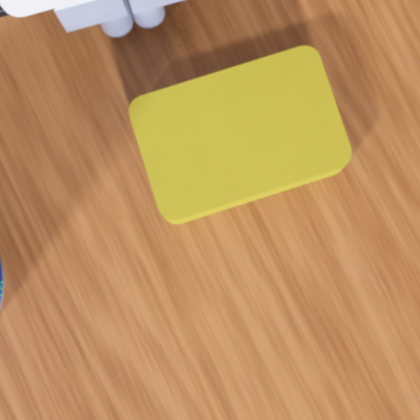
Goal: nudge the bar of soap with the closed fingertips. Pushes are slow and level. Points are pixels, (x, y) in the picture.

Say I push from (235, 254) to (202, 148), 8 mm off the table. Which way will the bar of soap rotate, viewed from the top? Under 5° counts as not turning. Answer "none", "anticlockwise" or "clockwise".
clockwise
